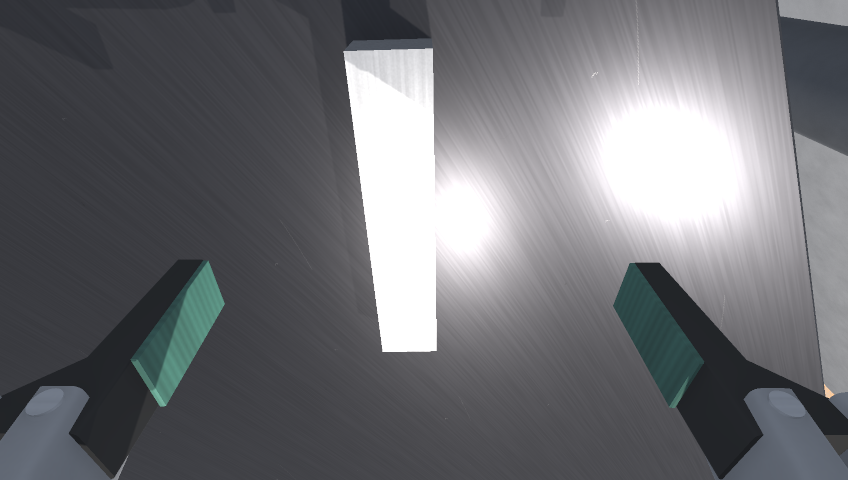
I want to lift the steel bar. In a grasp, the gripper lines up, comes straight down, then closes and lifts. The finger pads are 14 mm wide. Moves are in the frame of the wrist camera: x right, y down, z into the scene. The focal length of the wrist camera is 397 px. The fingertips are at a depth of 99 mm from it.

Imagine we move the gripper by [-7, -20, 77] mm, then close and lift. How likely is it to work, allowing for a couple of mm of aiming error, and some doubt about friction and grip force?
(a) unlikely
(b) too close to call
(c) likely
c

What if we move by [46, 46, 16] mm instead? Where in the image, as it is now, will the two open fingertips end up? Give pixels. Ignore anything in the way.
[405, 437] and [750, 438]

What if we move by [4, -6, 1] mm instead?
[236, 258] and [635, 260]
